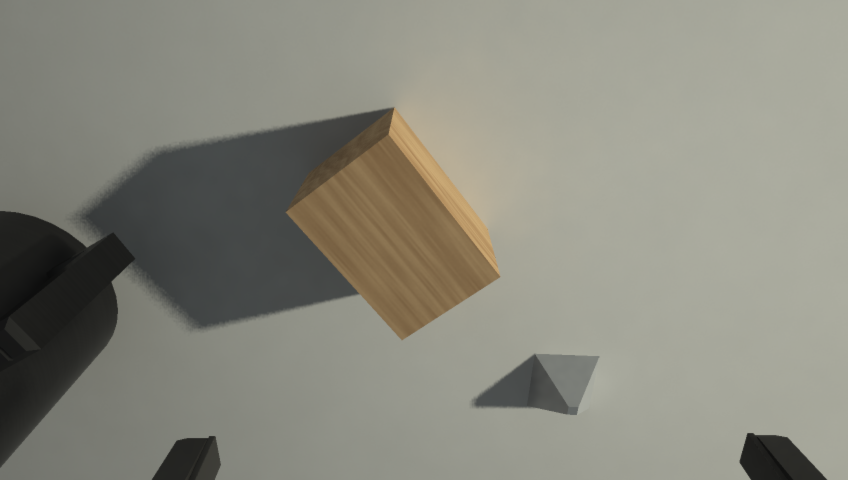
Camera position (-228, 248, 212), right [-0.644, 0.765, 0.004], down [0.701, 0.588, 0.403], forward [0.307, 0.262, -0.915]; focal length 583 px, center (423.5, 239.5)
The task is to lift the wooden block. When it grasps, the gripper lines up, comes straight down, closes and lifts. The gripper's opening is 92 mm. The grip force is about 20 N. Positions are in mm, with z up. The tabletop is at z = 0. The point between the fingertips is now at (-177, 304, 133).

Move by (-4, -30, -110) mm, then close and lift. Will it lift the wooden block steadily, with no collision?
No.
